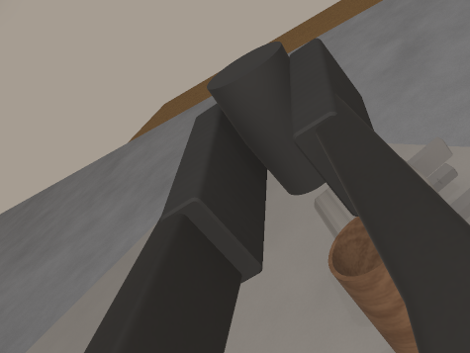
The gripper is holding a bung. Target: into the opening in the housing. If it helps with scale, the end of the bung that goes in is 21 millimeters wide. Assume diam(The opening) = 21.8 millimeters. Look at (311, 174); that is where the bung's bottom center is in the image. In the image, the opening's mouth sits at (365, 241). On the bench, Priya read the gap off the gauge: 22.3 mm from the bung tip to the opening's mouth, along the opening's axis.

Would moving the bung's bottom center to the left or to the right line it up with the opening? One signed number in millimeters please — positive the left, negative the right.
-0.5
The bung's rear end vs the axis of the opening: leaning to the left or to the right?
right
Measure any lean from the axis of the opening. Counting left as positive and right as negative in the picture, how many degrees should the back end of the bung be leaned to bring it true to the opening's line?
5.2°
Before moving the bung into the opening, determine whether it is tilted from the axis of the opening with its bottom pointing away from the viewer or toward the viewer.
away
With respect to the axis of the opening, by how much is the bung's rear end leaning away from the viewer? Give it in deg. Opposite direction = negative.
-1.6
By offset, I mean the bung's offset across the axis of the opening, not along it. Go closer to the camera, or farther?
Closer.
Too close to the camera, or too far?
Too far.
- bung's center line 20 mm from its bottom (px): (275, 114)
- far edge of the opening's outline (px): (351, 223)
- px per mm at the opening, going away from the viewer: 2.3
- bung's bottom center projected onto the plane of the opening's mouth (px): (356, 232)
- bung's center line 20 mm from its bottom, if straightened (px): (268, 118)
